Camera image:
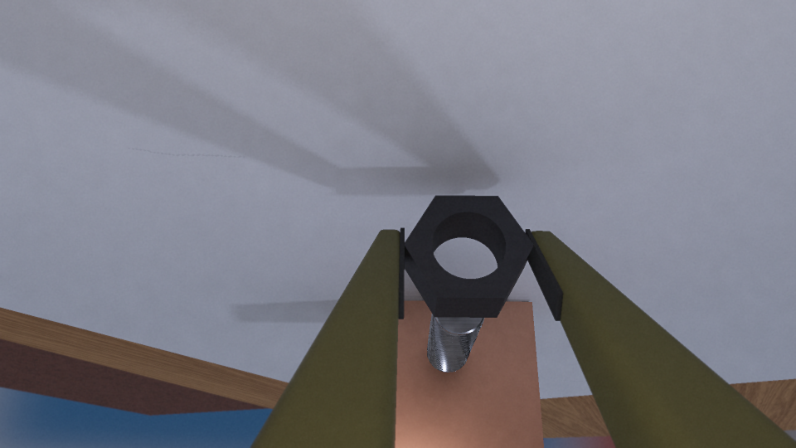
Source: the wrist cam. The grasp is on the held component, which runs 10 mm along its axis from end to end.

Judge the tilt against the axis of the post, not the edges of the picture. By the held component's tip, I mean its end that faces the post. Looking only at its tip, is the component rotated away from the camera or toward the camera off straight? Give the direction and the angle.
Toward the camera, 2°
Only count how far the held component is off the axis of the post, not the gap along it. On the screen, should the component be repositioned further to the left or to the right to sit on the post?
It should be repositioned further to the right.
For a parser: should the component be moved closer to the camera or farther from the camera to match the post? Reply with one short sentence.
It should be moved farther from the camera.
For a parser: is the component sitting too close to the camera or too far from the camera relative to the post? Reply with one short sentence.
It is too close to the camera.
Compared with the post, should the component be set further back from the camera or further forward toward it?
Further back
